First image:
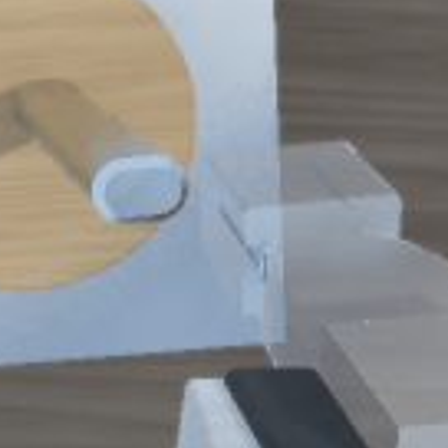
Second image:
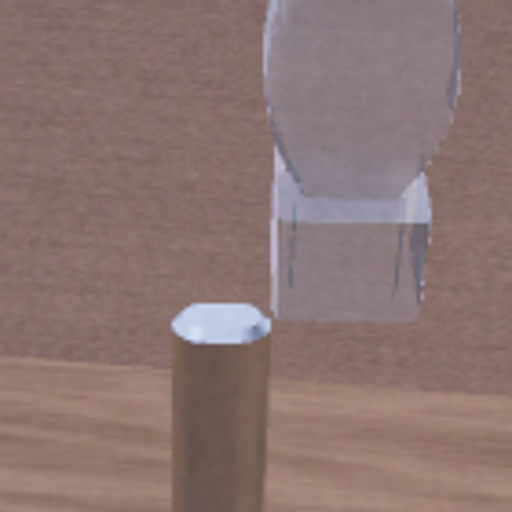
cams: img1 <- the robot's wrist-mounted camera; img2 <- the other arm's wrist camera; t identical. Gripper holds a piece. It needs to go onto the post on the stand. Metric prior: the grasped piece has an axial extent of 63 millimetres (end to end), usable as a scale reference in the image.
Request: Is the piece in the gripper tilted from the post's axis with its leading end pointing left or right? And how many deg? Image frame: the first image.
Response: 2 degrees left

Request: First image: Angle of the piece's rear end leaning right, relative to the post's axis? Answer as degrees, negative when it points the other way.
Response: 2

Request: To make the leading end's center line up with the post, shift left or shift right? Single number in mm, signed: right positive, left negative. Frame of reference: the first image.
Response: -14.1

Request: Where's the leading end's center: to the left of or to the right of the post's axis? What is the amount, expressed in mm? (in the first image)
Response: 14.1 mm right

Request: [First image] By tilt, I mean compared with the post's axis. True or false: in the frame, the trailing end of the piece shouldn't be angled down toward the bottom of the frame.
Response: True

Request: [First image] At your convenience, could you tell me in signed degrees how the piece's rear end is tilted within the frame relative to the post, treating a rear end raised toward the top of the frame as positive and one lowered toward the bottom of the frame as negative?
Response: -13°
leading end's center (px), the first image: x=273, y=197
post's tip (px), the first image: x=142, y=192
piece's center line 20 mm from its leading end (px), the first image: x=338, y=279
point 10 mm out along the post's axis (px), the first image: x=163, y=211
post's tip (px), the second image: x=221, y=315
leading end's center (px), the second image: x=343, y=283
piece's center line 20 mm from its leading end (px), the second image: x=355, y=145
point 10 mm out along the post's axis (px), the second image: x=222, y=240
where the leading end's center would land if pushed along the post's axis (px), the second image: x=341, y=319
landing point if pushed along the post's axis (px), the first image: x=260, y=188
